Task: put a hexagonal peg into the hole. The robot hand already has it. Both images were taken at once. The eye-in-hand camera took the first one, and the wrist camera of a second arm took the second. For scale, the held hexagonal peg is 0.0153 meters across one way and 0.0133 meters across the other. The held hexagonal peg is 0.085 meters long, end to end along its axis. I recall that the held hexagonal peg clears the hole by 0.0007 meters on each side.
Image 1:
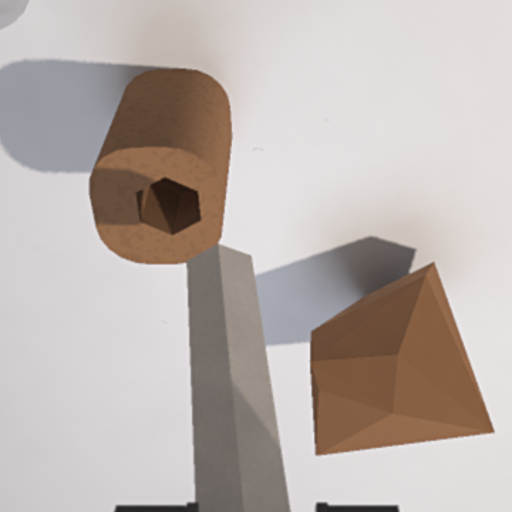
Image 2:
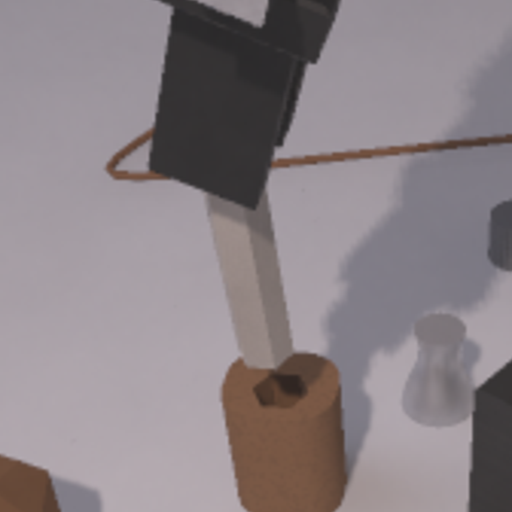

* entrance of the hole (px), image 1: (168, 206)
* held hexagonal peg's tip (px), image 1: (220, 272)
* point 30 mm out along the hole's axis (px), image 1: (150, 292)
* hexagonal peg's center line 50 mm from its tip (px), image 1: (240, 490)
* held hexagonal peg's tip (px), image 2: (265, 350)
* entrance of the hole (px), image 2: (280, 390)
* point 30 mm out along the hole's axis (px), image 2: (270, 304)
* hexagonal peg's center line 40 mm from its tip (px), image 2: (241, 227)
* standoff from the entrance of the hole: 26 mm
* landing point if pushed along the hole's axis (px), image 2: (275, 422)
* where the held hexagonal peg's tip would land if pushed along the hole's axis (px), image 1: (227, 201)
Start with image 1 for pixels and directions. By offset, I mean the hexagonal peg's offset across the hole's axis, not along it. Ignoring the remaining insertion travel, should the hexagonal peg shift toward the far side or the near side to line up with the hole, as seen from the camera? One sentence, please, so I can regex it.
It should shift toward the far side.
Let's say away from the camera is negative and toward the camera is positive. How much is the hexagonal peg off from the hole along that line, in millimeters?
+4 mm
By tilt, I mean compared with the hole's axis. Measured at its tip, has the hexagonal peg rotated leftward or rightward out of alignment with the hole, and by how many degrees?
Leftward, 7°
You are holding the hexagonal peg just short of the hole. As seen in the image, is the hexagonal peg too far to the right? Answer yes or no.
Yes
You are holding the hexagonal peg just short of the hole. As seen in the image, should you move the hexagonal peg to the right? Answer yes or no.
No
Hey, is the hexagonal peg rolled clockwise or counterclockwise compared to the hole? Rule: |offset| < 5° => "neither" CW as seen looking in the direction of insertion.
neither
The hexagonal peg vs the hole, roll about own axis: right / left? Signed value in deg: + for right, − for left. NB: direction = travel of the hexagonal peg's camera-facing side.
1
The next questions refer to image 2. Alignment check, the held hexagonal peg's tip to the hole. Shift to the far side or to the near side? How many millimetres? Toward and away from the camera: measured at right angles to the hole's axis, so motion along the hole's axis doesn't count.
far side, 14 mm
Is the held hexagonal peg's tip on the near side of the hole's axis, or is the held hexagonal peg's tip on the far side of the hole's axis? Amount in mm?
near side, 14 mm
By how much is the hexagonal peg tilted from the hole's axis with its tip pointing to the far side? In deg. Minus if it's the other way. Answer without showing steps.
7
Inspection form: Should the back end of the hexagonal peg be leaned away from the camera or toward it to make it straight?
The back end should be leaned 7° away from the camera.
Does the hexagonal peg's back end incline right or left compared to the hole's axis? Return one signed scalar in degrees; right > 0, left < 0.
-3
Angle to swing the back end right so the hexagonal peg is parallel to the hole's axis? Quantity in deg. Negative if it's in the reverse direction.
3
